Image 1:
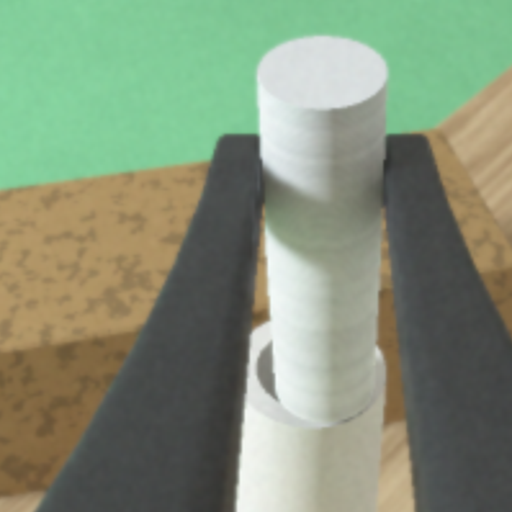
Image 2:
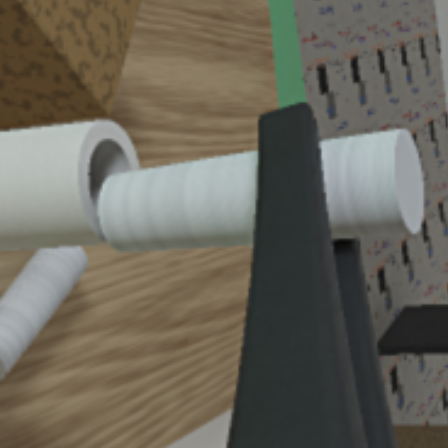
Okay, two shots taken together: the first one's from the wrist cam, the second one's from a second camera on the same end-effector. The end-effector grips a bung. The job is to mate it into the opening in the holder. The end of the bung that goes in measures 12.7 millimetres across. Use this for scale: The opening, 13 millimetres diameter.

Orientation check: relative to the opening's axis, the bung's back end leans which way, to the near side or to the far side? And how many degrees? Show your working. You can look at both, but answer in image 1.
Tip at (324,384)
30 mm back along its center line: (323,174)
If it were straight, that would be at (334,173)
The difference has a component of 0.5 px to the near side
At about 5.77 px/mm, that's 0.5 / 5.77 = 0.1 mm
Its back end leans asin(0.1 / 30) = 0° that way
=> 0°
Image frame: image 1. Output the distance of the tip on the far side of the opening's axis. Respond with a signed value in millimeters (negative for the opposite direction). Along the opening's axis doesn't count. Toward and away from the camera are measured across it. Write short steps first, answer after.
Image 1: tip at (324,384), opening at (309,368)
Image 2: tip at (120,213), opening at (111,181)
Let g be the gap along the axis, d the offset away from image 1's camera, and s the offset to the right in image 1
s ≈ 1.9 mm
In image 1 it looks -1.7 mm out along the axis: 0.72 g + 0.7 d = -1.7
In image 2 it looks 4.6 mm across the axis (down is positive): -0.6 d + 0.8 s = 4.6
Solving: g = 2.6 mm, d = -5.1 mm
=> -5.1
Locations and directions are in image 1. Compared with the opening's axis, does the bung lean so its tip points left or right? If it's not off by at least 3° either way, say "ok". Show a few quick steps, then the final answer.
Tip at (324,384)
30 mm back along its center line: (323,174)
If it were straight, that would be at (334,173)
The difference has a component of 11.6 px left
At about 9.3 px/mm, that's 11.6 / 9.3 = 1.2 mm
Its back end leans asin(1.2 / 30) = 2° that way, so its tip points right
=> ok
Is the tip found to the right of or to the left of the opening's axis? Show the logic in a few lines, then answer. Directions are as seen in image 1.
Tip at (324,384), opening at (309,368)
Gap along the axis ≈ 2.8 mm
Pushed straight in, it lands at (323,402)
Its miss has a component of 15.7 px right
Scale that way ≈ 8.44 px/mm
Offset = 15.7 / 8.44 = 1.9 mm
=> Right
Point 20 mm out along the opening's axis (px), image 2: (235,170)
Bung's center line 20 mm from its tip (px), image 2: (246,199)
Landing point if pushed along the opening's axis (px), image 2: (103,214)
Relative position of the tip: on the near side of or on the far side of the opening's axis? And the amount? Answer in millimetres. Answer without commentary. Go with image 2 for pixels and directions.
3.0 mm to the near side
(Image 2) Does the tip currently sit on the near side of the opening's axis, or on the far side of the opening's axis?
Near side
